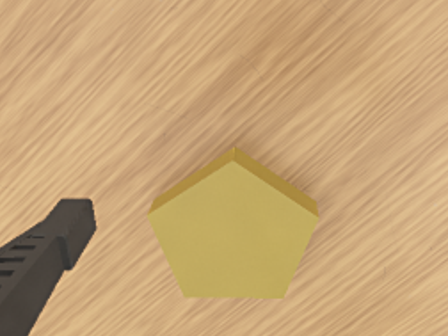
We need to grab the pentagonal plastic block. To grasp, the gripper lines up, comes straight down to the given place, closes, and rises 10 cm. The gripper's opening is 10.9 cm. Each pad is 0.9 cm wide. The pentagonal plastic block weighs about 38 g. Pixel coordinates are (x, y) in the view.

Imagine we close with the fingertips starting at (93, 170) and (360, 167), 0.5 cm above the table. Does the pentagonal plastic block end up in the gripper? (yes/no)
no
